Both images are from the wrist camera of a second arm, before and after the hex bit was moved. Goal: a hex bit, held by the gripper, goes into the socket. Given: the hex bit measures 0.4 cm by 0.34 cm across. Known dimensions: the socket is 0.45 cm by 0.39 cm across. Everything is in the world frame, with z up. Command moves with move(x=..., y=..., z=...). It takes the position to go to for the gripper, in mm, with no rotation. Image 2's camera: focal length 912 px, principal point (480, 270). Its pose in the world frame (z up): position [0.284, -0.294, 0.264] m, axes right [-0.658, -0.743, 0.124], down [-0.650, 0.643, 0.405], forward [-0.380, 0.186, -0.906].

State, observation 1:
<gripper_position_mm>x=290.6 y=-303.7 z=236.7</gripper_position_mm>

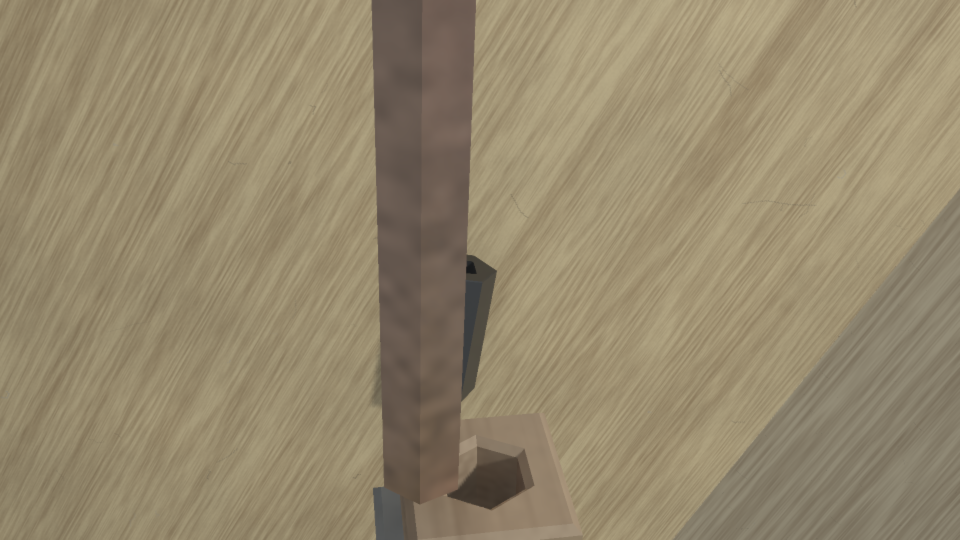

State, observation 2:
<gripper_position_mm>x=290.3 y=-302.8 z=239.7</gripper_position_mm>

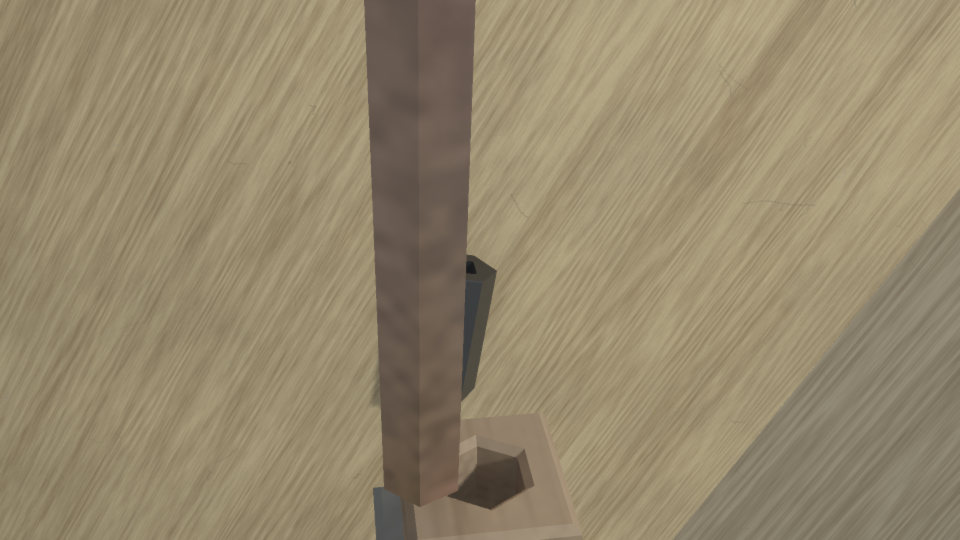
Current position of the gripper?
x=290.3 y=-302.8 z=239.7

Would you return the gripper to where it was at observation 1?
move(x=290.6, y=-303.7, z=236.7)
